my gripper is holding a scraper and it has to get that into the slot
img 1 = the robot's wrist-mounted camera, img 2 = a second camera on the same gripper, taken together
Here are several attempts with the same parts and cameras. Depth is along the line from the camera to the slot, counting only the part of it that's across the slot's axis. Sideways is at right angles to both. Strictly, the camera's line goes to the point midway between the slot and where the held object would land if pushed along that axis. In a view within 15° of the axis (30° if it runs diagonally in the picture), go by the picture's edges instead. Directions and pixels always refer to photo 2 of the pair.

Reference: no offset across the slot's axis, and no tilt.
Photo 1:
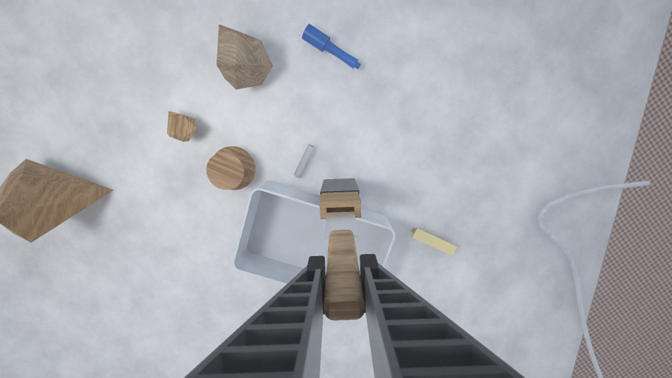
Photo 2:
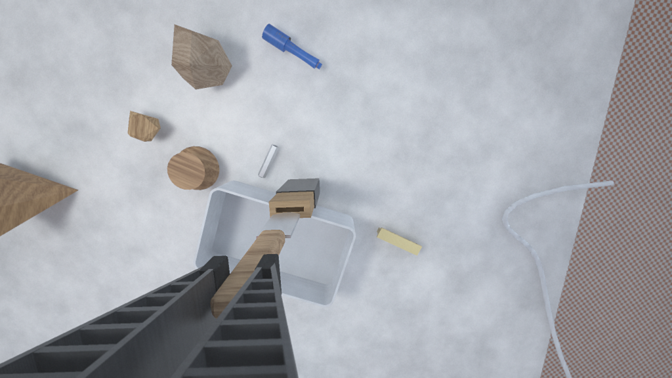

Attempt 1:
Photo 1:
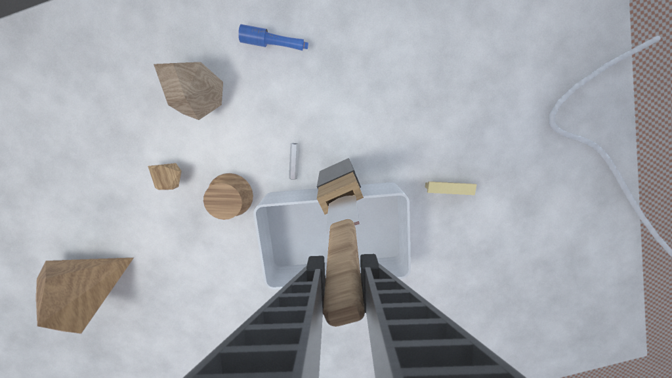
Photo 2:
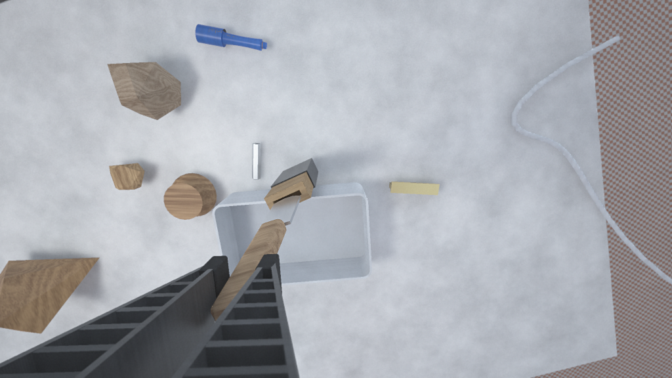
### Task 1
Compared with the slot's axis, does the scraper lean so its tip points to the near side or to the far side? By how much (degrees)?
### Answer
3.6° to the near side
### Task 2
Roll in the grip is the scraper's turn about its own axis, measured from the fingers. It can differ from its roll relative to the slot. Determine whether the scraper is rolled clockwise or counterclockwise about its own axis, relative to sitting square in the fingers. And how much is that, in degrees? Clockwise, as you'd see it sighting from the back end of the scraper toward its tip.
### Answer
16.3° counterclockwise
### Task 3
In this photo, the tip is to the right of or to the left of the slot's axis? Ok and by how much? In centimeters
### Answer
0.11 cm right
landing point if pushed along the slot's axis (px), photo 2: [289, 197]

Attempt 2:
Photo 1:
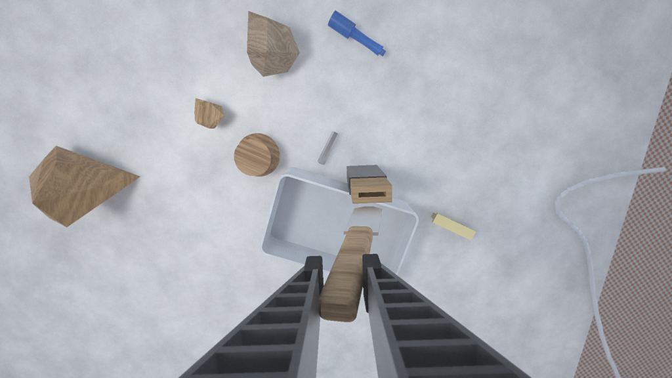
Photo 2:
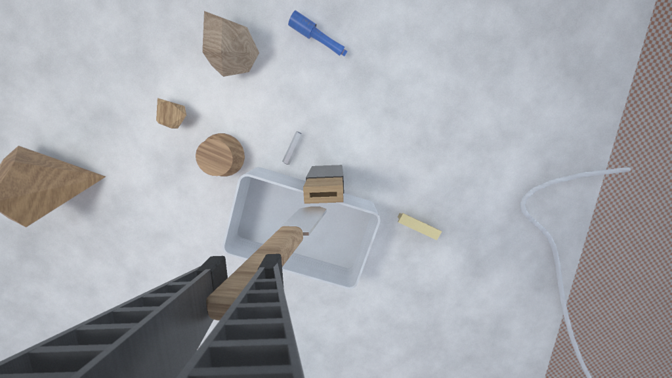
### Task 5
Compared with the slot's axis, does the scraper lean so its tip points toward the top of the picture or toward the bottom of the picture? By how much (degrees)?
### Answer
0.7° up
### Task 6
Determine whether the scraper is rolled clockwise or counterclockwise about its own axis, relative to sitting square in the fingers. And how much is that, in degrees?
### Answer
0.0°
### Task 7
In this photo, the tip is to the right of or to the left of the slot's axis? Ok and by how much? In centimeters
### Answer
0.52 cm left
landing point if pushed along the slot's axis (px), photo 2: [317, 199]

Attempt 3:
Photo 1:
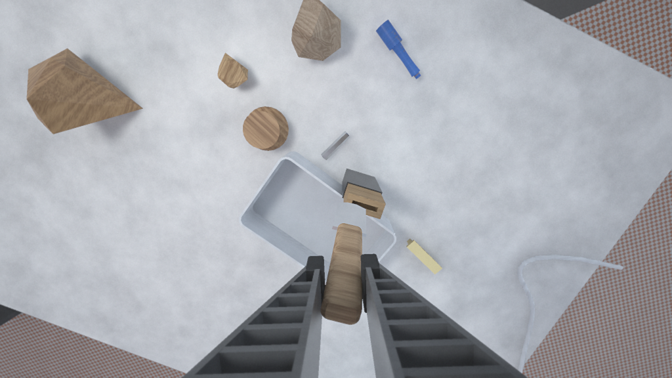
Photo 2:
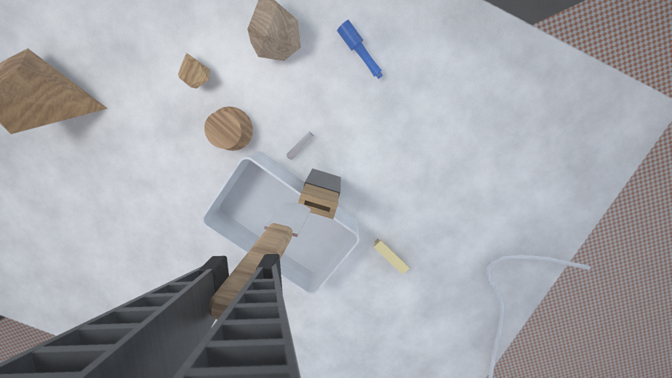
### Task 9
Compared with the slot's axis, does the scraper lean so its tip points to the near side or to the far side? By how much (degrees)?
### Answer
1.6° to the near side
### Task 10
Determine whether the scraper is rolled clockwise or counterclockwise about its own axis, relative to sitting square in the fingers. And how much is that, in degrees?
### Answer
15.0° clockwise
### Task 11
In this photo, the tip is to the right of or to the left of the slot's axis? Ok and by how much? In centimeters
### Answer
1.54 cm left
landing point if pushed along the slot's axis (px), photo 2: [303, 195]

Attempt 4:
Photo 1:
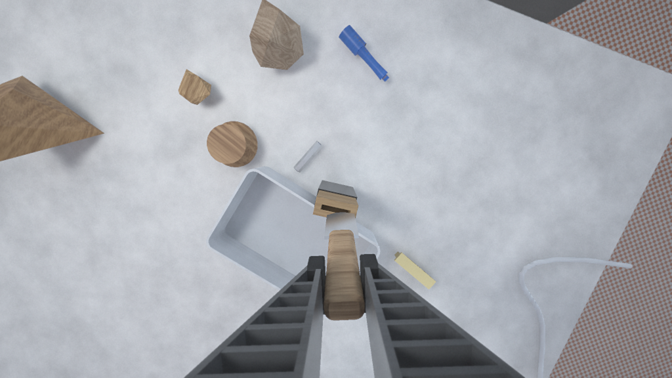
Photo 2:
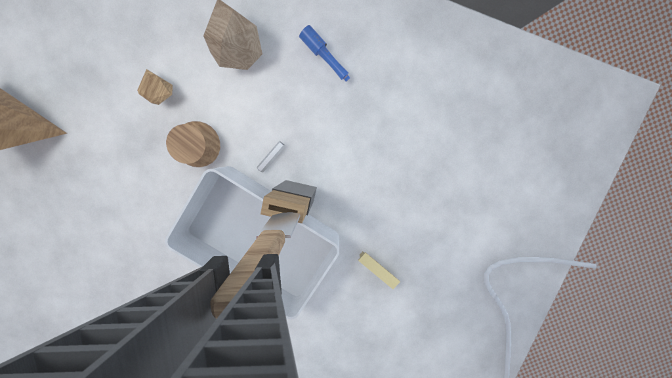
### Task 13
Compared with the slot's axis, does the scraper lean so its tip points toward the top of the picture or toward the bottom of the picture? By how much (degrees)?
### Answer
3.2° up
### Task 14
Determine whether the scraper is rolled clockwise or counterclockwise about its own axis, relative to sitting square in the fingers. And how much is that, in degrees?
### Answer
0.3° counterclockwise
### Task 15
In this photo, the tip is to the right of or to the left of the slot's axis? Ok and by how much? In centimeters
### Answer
0.41 cm right
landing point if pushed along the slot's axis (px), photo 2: [288, 213]

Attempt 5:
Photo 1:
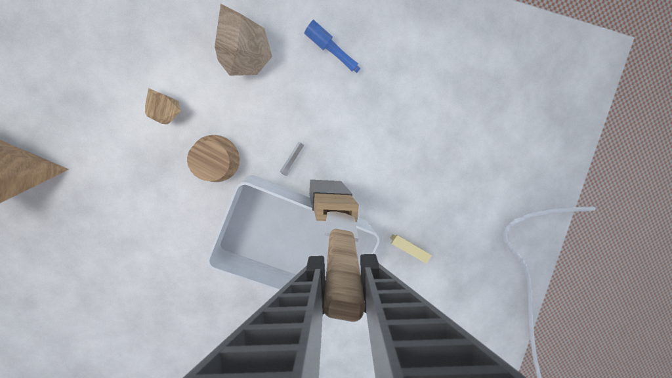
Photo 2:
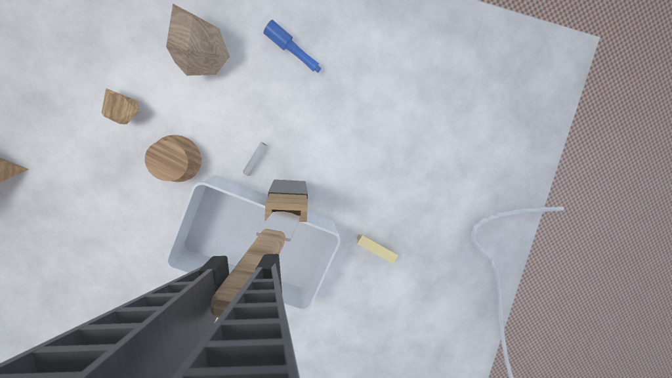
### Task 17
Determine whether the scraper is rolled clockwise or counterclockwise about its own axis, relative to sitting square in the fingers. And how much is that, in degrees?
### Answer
13.3° clockwise
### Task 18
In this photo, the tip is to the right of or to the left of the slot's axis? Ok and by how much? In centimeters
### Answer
0.14 cm right
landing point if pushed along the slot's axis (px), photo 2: [288, 211]
